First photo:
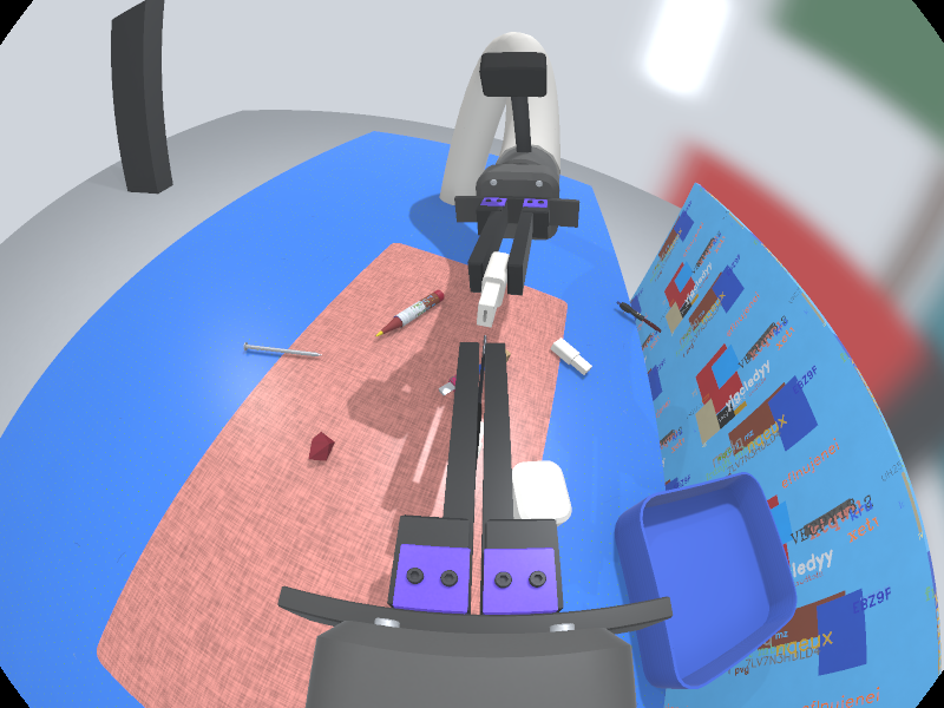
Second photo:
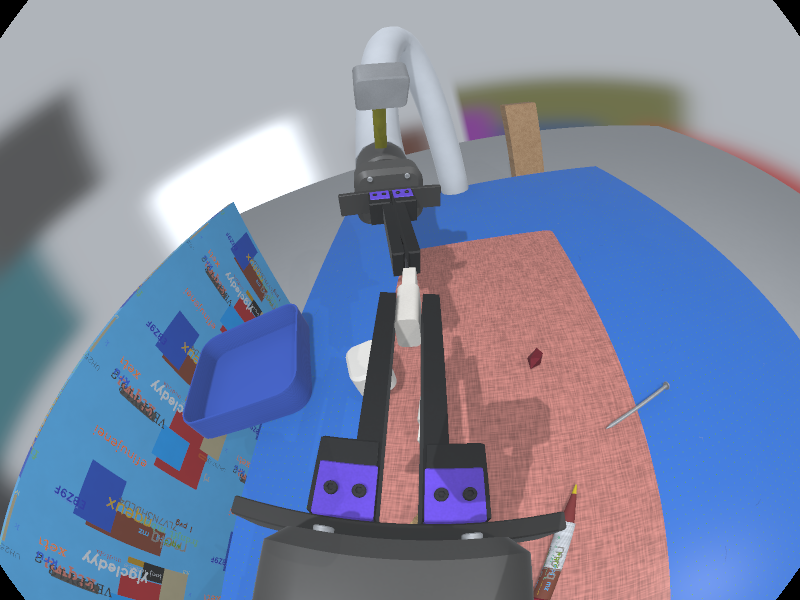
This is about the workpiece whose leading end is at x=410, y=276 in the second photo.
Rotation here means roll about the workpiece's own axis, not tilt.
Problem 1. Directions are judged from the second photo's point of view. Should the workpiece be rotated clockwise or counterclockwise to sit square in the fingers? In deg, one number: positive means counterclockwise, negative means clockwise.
-8

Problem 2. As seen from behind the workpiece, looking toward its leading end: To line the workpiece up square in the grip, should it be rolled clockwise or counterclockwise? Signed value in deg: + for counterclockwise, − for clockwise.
-8

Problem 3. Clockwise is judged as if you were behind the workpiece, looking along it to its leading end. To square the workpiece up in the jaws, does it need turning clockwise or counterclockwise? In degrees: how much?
8° clockwise

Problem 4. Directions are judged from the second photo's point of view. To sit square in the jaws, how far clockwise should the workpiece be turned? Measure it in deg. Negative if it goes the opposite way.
+8
